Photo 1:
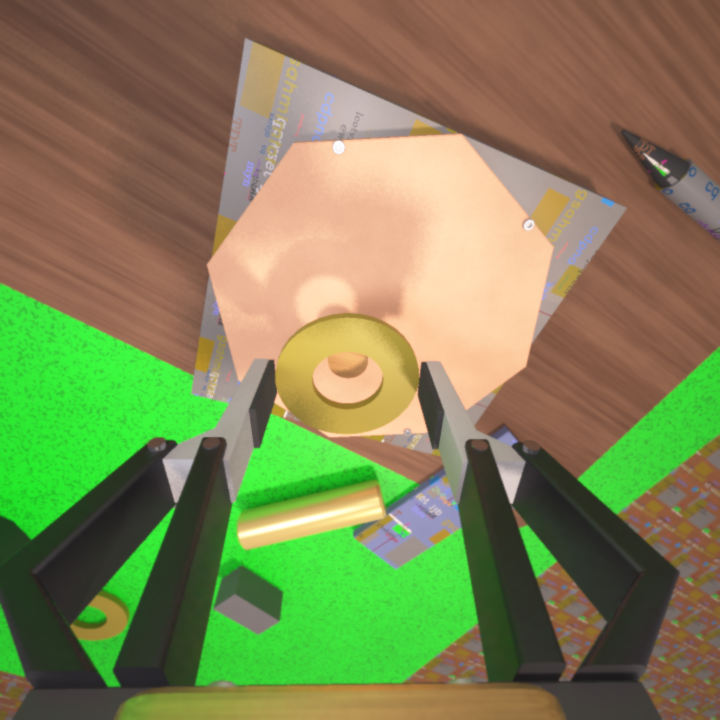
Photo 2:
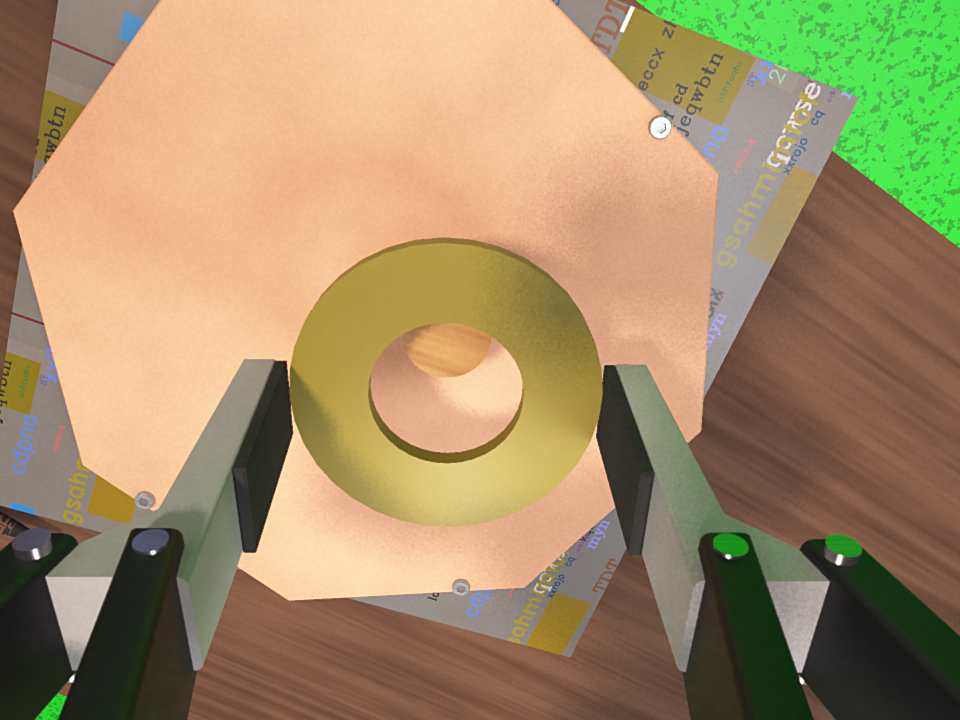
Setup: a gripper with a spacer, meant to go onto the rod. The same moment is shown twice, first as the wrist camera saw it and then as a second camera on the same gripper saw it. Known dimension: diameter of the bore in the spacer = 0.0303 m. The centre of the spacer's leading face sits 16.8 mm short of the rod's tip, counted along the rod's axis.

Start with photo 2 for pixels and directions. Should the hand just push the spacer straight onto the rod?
Yes. It's lined up and straight, so slide it straight on.
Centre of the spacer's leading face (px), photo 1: (347, 376)
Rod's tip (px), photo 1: (348, 362)
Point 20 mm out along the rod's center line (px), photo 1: (347, 387)
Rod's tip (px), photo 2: (447, 337)
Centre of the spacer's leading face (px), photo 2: (446, 386)
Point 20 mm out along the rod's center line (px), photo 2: (446, 375)
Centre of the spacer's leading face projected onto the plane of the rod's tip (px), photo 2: (447, 353)
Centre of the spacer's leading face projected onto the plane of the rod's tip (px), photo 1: (348, 355)
